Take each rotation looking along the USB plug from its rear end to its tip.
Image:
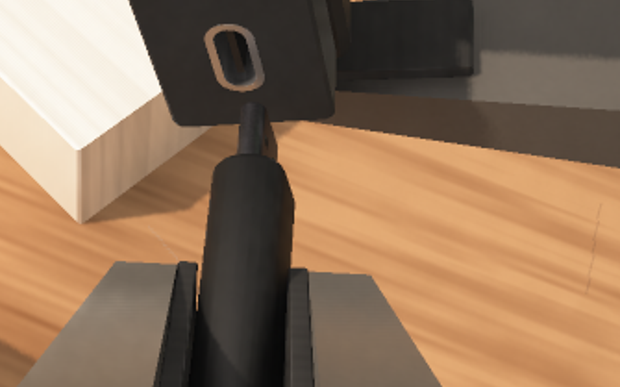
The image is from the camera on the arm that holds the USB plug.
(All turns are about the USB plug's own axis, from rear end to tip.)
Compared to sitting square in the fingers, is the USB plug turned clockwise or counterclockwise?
Counterclockwise
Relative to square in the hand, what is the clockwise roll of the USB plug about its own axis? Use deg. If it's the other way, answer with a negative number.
-14
